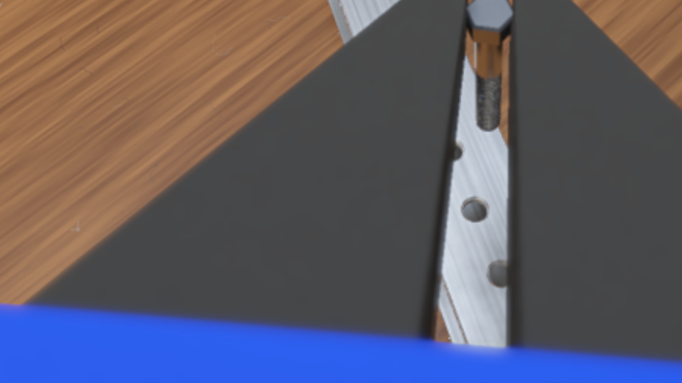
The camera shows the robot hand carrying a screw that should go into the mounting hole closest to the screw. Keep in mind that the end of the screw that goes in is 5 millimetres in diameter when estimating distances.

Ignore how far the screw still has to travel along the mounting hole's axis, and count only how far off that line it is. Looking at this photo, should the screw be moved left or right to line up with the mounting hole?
It should be moved left.
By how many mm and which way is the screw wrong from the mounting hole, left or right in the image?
1.5 mm right
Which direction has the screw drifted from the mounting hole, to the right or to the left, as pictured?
It has drifted to the right.
